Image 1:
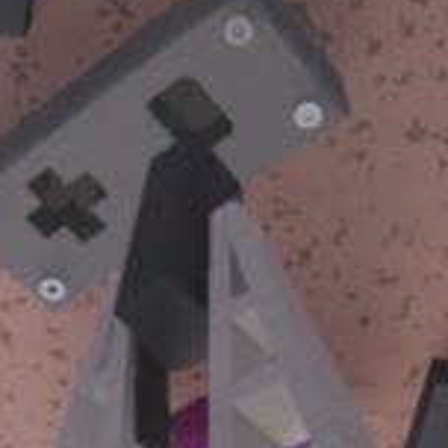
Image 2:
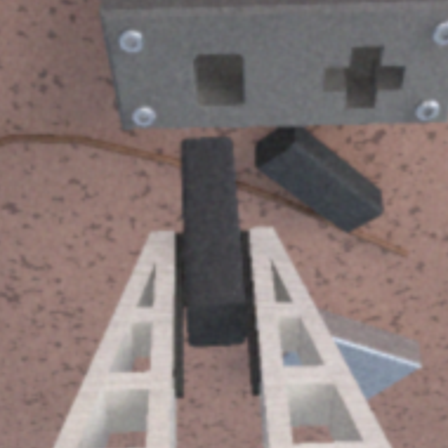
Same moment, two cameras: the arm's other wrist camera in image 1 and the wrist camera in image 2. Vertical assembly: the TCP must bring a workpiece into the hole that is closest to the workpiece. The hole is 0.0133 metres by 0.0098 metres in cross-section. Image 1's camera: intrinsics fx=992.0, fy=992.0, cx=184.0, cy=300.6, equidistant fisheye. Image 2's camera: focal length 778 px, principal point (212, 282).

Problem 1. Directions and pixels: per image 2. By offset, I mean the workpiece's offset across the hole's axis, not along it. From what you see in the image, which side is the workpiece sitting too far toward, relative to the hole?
The left
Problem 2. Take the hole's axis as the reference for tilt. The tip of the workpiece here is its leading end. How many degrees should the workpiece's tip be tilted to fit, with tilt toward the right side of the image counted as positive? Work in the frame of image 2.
4°
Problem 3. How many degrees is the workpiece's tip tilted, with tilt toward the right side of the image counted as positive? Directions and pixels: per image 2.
-4°
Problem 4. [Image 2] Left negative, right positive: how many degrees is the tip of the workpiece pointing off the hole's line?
-4°
